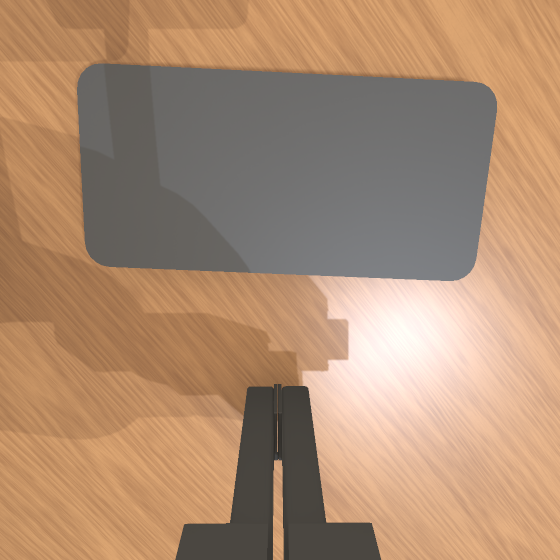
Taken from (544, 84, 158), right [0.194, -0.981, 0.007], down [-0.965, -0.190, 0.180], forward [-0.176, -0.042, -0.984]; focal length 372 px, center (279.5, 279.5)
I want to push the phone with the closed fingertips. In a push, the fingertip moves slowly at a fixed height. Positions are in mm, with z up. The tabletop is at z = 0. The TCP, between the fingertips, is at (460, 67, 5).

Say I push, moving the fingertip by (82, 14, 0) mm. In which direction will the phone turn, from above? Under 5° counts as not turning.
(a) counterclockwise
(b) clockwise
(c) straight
c

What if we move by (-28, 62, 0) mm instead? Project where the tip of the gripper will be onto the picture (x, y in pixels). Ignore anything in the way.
(131, 438)
